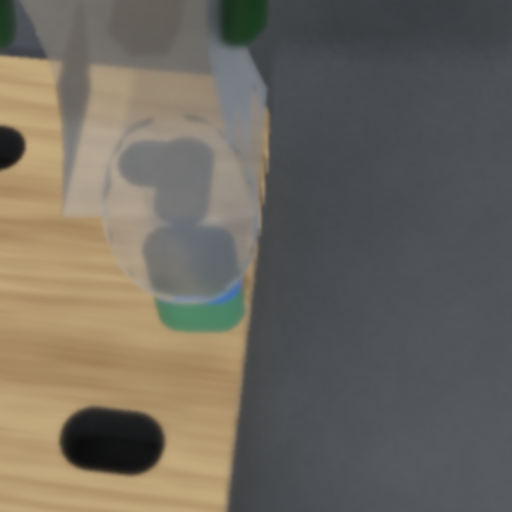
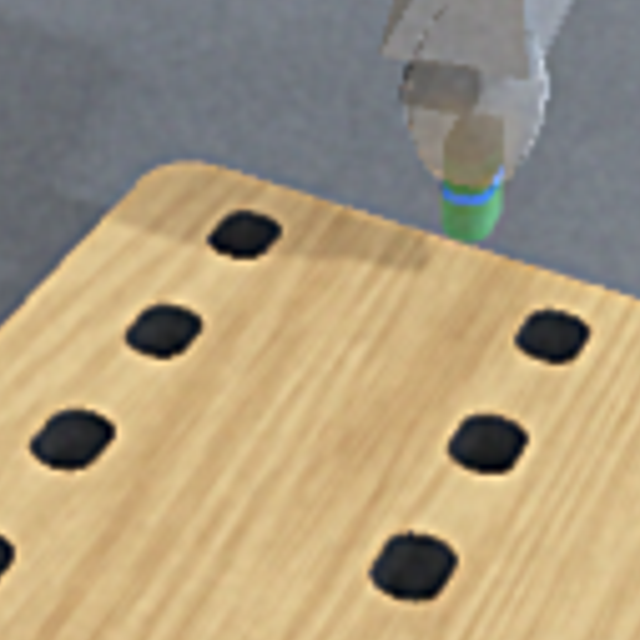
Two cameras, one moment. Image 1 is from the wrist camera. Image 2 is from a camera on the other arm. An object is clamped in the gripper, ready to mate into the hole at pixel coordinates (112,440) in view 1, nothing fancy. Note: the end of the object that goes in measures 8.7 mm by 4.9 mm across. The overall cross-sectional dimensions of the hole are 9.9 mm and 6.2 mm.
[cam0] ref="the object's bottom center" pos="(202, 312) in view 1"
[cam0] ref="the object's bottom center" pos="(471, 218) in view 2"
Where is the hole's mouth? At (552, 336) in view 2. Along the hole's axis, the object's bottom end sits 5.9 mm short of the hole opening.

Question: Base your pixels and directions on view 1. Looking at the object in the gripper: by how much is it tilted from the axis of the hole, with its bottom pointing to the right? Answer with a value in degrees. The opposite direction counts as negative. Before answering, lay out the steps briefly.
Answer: Bottom at (202, 312)
30 mm back along its center line: (156, 97)
If it were straight, that would be at (198, 130)
The difference has a component of 37.8 px to the left
At about 12.33 px/mm, that's 37.8 / 12.33 = 3.1 mm
Its upper end leans asin(3.1 / 30) = 6° that way, so its bottom points to the right
Answer: 6
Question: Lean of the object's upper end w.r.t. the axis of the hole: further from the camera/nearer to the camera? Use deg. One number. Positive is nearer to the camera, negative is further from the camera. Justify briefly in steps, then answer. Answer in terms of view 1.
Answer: Bottom at (202, 312)
30 mm back along its center line: (156, 97)
If it were straight, that would be at (198, 130)
The difference has a component of 39.8 px further from the camera
At about 9.77 px/mm, that's 39.8 / 9.77 = 4.1 mm
Its upper end leans asin(4.1 / 30) = 8° that way, so its bottom points nearer to the camera
Answer: -8
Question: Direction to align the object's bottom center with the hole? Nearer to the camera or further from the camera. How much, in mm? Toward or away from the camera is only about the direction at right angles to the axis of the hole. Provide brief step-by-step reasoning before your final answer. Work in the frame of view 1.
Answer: View 1: bottom at (202, 312), hole at (112, 440)
View 2: bottom at (471, 218), hole at (552, 336)
Let g be the gap along the axis, d the offset away from view 1's camera, and s the offset to the right in view 1
s ≈ 9.8 mm
In view 1 it looks 10.4 mm out along the axis: 0.4 g + 0.91 d - 0.09 s = 10.4
In view 2 it looks 9.9 mm out along the axis: 0.84 g - 0.03 d + 0.54 s = 9.9
Solving: g = 5.8 mm, d = 9.8 mm
Answer: nearer, 9.8 mm
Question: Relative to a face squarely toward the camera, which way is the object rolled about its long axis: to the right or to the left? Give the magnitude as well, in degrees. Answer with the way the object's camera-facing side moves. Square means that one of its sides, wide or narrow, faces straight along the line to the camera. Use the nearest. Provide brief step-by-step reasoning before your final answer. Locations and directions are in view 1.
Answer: Across its bottom, its midline runs from (161, 311) to (243, 312)
Square to the camera, that would run from (161, 320) to (242, 303)
So it's rolled about 15° to the left
Answer: left, 15°
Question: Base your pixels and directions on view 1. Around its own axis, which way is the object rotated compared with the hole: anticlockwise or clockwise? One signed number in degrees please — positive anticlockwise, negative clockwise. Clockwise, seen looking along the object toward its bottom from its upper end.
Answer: 2
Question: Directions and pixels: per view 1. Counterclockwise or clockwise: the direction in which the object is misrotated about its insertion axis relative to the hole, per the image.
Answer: counterclockwise
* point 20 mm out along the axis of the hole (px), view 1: (96, 344)
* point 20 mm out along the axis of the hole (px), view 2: (592, 166)
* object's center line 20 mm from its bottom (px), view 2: (476, 56)
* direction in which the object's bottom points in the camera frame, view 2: [0.12, 0.83, 0.54]
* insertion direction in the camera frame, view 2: [-0.04, 0.87, 0.50]
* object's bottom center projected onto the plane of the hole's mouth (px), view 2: (461, 265)
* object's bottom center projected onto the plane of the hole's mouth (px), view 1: (202, 339)
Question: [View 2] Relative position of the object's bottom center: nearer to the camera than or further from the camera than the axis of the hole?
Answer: further
